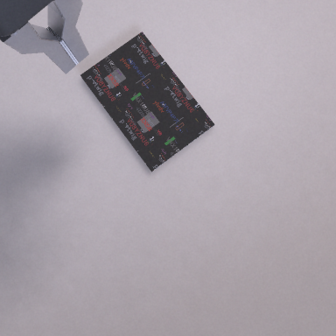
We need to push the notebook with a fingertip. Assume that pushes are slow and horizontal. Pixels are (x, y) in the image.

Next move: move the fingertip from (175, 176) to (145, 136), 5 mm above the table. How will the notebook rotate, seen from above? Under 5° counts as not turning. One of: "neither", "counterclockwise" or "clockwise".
clockwise

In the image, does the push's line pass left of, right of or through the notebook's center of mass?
Left of it

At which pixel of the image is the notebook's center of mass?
(146, 100)

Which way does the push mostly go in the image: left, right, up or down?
up
